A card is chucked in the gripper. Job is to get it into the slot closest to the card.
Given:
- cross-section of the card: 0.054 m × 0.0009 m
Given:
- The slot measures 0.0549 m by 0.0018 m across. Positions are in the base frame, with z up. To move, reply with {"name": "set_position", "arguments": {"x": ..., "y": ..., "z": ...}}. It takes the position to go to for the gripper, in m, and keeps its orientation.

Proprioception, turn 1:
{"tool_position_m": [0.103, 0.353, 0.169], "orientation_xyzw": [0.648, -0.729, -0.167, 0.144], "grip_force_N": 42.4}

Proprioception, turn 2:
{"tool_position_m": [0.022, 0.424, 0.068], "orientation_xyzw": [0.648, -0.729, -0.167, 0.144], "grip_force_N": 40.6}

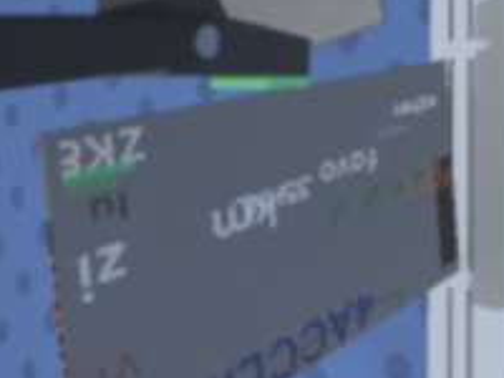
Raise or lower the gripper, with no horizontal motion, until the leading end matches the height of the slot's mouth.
{"name": "set_position", "arguments": {"x": 0.022, "y": 0.424, "z": 0.061}}

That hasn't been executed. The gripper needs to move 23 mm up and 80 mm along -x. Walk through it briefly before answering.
Now at [0.022, 0.424, 0.068]
Move by [-0.080, 0.000, 0.023]
x: 0.022 - 0.080 = -0.058
y: 0.424 + 0.000 = 0.424
z: 0.068 + 0.023 = 0.091
Answer: {"name": "set_position", "arguments": {"x": -0.058, "y": 0.424, "z": 0.091}}

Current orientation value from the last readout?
[0.648, -0.729, -0.167, 0.144]
